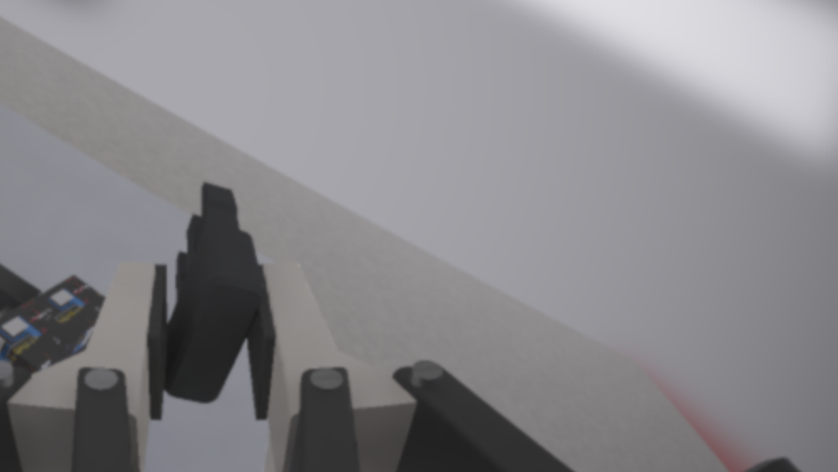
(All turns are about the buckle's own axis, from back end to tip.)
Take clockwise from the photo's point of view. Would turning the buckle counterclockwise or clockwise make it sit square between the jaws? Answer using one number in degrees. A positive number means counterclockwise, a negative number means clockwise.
+17
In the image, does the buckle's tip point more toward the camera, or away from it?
Away
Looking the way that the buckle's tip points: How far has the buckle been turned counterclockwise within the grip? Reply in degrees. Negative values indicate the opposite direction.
-17
